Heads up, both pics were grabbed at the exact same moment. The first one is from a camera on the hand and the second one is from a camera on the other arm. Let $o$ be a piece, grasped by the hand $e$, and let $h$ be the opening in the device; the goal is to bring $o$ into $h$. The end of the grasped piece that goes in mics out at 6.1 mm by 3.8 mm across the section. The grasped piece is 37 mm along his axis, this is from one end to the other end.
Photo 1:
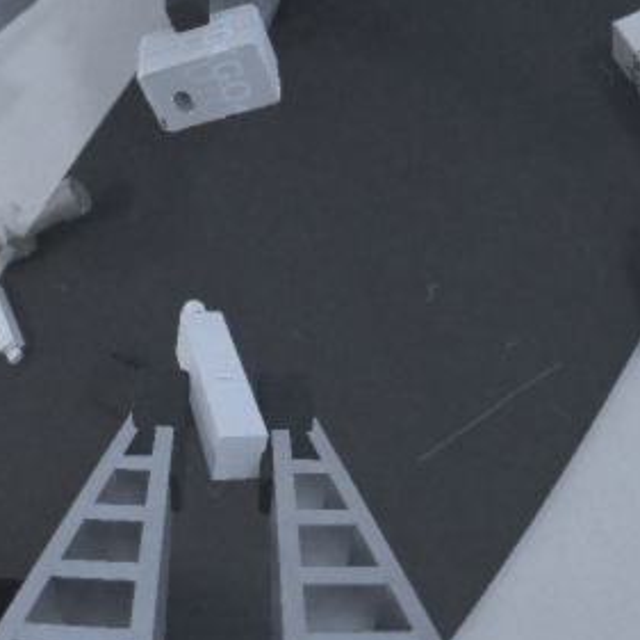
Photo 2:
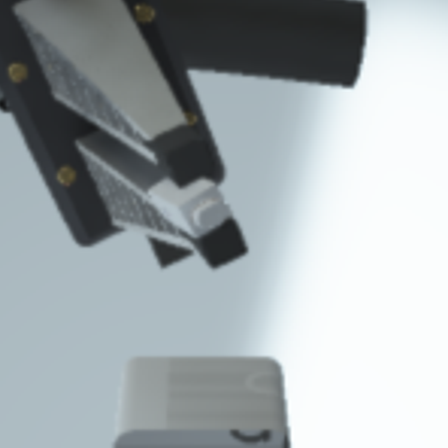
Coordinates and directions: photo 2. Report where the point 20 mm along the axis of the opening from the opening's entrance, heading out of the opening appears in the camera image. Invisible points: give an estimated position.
(215, 322)

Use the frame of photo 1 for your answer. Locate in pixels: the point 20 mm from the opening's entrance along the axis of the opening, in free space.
(181, 158)

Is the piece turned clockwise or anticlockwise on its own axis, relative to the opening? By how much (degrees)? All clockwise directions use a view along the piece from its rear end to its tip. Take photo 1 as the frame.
29° clockwise

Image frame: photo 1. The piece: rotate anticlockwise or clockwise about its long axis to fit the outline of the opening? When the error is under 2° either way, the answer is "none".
anticlockwise

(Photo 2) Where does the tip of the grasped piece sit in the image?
(213, 215)

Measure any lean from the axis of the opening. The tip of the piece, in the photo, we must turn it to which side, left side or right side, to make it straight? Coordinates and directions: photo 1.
right

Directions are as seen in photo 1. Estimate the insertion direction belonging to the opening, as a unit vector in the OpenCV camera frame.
[-0.02, -0.84, 0.54]

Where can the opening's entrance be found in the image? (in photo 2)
(216, 403)

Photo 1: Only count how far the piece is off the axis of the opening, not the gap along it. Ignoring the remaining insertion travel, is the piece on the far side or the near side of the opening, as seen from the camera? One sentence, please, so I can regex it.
It is on the near side.

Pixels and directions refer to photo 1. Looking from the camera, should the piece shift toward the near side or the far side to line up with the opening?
Far side

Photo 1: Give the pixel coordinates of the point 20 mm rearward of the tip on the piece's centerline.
(215, 384)

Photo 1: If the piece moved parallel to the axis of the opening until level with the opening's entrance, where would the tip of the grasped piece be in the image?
(195, 99)

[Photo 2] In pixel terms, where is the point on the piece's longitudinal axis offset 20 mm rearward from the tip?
(189, 202)

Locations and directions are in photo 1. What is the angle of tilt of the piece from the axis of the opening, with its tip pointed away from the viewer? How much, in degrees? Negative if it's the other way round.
19

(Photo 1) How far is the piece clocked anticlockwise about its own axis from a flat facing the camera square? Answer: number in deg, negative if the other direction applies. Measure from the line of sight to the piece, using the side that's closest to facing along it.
-21

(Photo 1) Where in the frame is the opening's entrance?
(183, 102)

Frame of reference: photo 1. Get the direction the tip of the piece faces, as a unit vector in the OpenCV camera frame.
[-0.21, -0.61, 0.76]

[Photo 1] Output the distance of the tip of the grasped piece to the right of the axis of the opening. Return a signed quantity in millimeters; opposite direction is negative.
2.7

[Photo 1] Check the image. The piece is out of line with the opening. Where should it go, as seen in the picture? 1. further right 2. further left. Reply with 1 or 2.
2

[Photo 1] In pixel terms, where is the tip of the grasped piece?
(192, 314)

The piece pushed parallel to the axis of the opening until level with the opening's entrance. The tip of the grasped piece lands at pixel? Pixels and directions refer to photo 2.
(217, 422)

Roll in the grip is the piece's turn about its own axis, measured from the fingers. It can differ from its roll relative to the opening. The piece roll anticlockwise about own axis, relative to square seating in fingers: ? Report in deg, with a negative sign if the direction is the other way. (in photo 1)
-7
